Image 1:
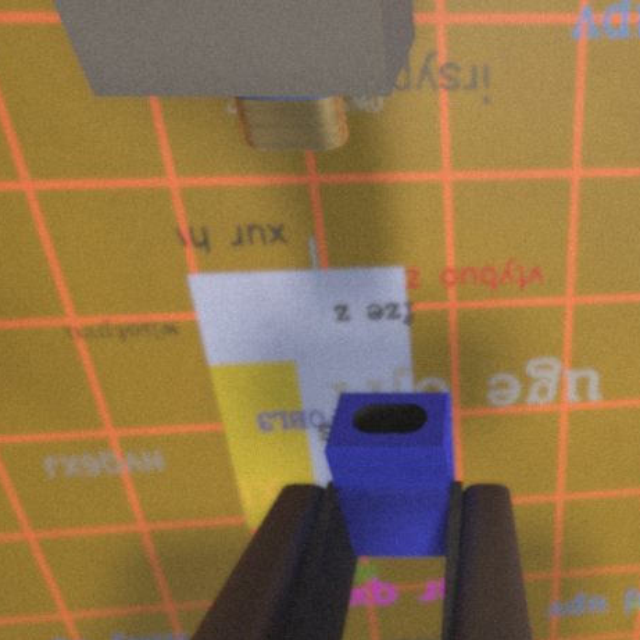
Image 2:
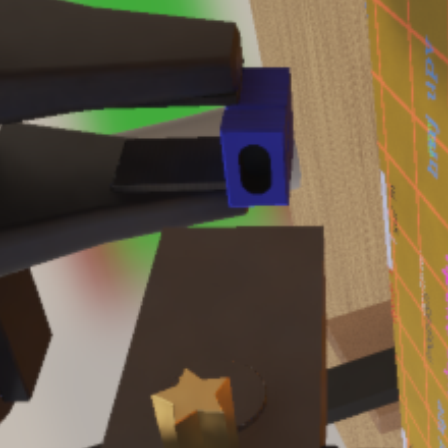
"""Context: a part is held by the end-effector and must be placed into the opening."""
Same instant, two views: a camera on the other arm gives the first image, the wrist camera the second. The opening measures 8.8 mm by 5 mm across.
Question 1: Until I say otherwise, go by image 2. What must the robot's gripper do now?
Move the part 2 mm to the left and 5 mm further from the camera. Then push it straight in.
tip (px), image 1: [298, 142]
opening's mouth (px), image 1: [390, 418]
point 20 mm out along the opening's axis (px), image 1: [364, 264]
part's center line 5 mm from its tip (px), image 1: [282, 72]
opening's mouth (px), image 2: [255, 170]
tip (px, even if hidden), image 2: [253, 263]
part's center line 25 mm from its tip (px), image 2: [235, 412]
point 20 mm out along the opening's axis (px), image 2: [244, 245]
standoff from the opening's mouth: 30 mm
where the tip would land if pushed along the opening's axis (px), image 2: [268, 144]
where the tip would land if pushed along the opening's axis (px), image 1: [356, 403]

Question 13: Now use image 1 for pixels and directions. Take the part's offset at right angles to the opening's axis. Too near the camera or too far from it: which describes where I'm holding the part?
Too far from it.

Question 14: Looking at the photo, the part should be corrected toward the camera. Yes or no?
Yes
